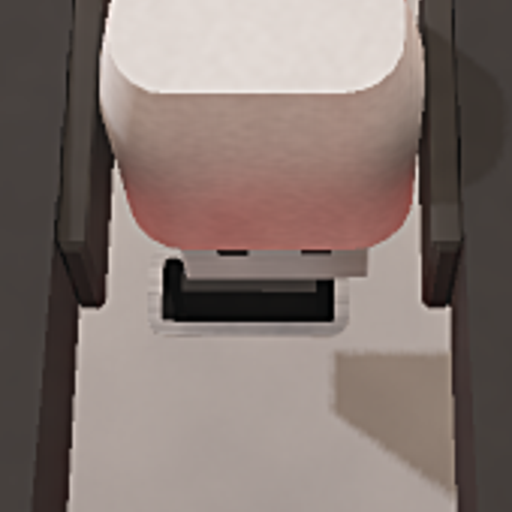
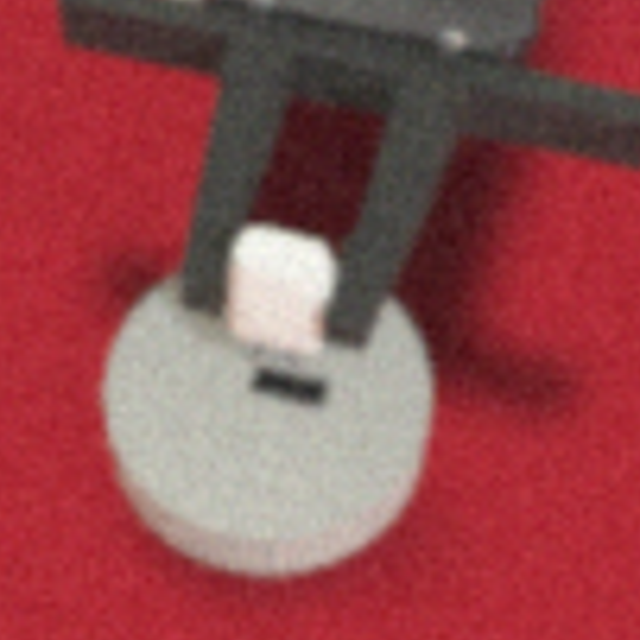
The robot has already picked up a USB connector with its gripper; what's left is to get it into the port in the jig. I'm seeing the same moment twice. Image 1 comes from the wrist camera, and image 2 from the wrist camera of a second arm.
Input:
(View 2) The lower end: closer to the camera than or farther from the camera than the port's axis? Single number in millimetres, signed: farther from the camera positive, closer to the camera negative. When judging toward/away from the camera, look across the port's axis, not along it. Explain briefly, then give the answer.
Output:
View 2: lower end at [277, 359], port at [289, 386]
View 1: lower end at [277, 246], port at [248, 290]
Let g be the gap along the axis, d the offset away from view 2's camera, and s the offset to the right in view 2
s ≈ -2.2 mm
In view 2 it looks 4.6 mm out along the axis: 0.47 g + 0.88 d + 0.01 s = 4.6
In view 1 it looks 2.6 mm out along the axis: 0.34 g - 0.93 d - 0.13 s = 2.6
Solving: g = 8.6 mm, d = 0.7 mm
=> 0.7
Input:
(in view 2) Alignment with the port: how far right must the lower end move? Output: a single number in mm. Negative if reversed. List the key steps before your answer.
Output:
Lower end at [277, 359], port at [289, 386]
Gap along the axis ≈ 8.6 mm
Pushed straight in, it lands at [277, 383]
Its miss has a component of 12.1 px left
Scale that way ≈ 5.62 px/mm
Offset = 12.1 / 5.62 = 2.2 mm
=> 2.2
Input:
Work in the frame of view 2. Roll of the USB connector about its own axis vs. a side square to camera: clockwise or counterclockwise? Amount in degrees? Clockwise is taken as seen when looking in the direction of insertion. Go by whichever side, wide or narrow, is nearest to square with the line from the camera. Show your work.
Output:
Across its lower end, its midline runs from [244, 351] to [311, 367]
Square to the camera, that would run from [243, 358] to [312, 360]
So it's rolled about 14° clockwise
=> Clockwise, 14°
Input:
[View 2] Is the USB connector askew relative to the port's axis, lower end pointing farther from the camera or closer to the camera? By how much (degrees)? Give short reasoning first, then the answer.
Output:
If it were straight, the USB connector would be seen about 29° from end-on
It's seen about 30° from end-on
Its back end leans 30 - 29 = 1° farther from the camera, so its lower end points closer to the camera
=> Closer, 1°
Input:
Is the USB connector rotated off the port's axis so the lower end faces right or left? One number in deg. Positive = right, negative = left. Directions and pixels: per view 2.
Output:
-1
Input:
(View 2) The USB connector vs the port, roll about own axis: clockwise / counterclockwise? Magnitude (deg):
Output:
Counterclockwise, 1°
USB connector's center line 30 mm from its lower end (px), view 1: [259, 46]
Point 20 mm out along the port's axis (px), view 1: [236, 178]
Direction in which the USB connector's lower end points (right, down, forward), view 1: [0.01, 0.44, 0.90]
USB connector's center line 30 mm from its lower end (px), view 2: [281, 265]
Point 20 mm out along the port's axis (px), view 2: [290, 330]
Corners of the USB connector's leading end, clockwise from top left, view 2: [248, 340], [314, 357], [307, 378], [241, 361]
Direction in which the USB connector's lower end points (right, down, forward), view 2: [0.01, 0.58, 0.81]
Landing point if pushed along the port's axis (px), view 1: [280, 290]
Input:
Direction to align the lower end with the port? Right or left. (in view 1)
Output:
Left
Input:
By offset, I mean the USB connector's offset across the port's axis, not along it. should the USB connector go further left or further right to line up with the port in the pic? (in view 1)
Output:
further left
